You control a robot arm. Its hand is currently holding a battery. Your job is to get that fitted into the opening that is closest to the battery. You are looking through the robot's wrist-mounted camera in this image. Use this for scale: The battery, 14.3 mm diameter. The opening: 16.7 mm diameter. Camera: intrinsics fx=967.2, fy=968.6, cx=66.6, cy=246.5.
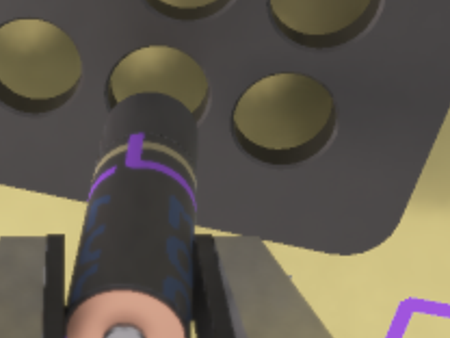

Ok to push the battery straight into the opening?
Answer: Yes. It's lined up and straight, so slide it straight in.

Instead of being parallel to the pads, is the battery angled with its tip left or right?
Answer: right
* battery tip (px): (150, 134)
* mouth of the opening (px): (157, 95)
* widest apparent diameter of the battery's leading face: 94 px
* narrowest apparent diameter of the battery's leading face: 84 px
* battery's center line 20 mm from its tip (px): (142, 200)
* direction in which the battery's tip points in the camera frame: [0.13, -0.54, 0.83]

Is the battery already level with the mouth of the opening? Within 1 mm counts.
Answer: no
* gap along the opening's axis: 1.59 cm
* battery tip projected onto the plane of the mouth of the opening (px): (155, 91)
